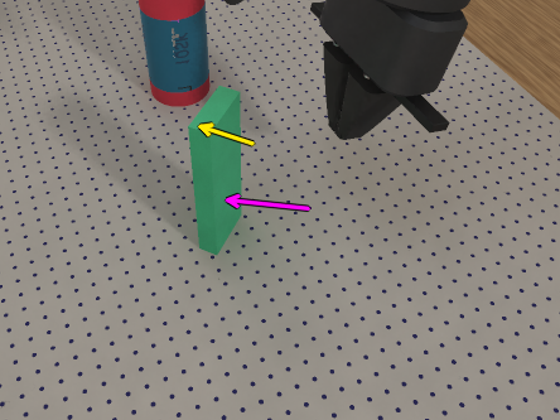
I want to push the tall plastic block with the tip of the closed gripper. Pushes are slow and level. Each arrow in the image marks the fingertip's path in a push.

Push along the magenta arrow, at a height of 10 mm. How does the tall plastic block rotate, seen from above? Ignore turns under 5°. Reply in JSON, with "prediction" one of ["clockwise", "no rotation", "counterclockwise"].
{"prediction": "counterclockwise"}
